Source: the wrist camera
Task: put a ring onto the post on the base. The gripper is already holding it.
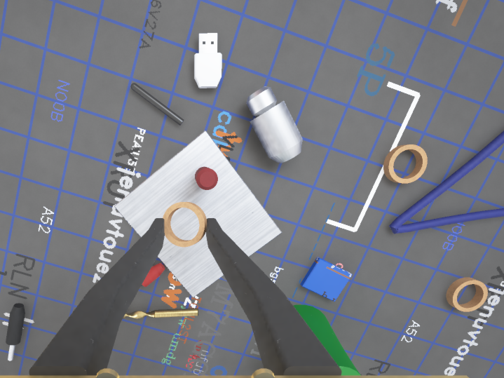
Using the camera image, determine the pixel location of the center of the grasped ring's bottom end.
[186, 223]
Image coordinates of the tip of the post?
[207, 179]
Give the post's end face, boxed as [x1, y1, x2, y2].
[199, 171, 215, 187]
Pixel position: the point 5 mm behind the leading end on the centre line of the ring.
[183, 224]
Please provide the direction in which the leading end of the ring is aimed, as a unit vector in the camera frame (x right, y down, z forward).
[0.32, -0.11, 0.94]
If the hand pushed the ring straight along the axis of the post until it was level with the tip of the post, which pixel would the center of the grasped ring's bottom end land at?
[186, 221]
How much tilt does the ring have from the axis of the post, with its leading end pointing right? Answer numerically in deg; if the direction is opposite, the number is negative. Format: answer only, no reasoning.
19
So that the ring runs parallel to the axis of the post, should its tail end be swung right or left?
Right
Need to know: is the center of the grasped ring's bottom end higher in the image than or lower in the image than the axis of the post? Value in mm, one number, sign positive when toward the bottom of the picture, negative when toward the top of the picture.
26.4
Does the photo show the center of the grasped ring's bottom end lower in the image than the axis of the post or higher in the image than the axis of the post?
Lower
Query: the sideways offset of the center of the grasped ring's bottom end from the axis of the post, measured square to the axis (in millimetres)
29.5
